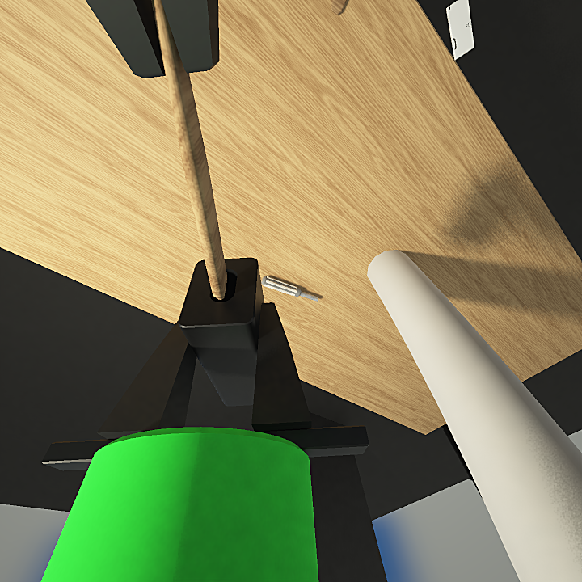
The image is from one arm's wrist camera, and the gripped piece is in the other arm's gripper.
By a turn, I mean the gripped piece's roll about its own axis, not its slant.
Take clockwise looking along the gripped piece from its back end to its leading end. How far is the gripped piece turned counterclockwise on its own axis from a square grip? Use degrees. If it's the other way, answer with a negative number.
7
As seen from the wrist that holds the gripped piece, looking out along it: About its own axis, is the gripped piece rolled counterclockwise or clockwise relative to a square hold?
counterclockwise
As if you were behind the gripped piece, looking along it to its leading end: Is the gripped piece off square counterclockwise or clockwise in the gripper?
counterclockwise
